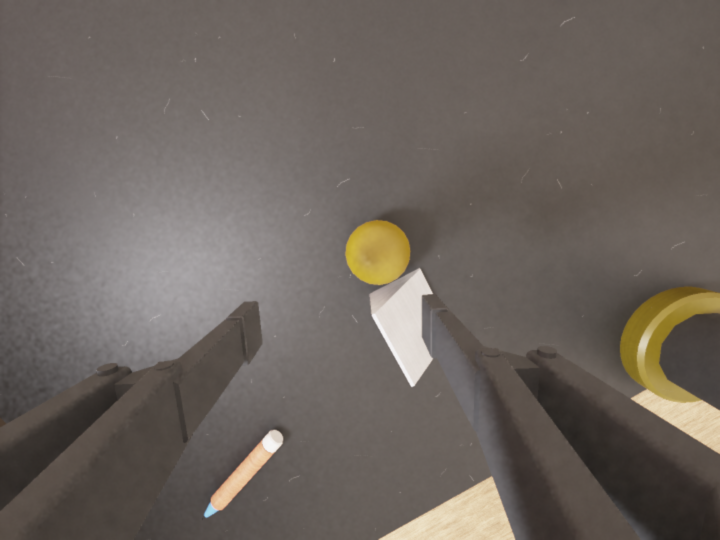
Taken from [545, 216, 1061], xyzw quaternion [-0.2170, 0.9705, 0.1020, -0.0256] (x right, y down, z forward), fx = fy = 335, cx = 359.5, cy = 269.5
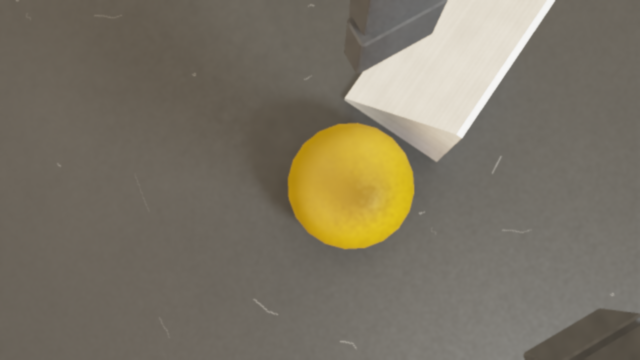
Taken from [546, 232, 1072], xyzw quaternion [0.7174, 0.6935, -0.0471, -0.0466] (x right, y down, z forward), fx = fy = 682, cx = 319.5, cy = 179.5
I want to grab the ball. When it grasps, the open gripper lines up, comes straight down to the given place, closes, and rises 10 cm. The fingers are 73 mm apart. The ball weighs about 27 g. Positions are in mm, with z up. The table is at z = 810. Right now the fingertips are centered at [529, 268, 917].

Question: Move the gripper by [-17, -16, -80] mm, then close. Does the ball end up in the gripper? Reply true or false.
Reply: true

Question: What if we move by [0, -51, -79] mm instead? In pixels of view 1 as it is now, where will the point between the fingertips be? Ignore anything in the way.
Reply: [379, 211]

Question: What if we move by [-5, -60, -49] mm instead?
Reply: [397, 200]

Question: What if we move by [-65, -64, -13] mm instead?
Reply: [524, 249]

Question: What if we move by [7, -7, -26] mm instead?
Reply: [336, 285]
